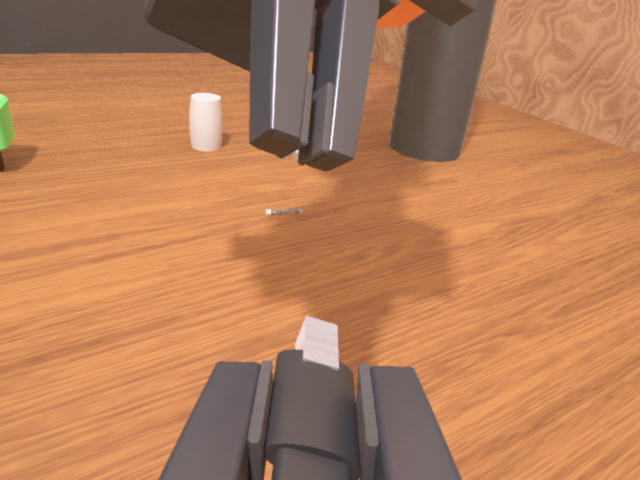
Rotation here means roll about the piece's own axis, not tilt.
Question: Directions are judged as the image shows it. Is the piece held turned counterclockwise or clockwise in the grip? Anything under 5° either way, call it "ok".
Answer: clockwise
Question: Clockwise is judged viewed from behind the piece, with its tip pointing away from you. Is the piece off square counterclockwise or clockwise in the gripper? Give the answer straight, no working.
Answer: clockwise
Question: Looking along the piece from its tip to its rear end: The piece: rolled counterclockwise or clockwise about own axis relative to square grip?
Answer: counterclockwise
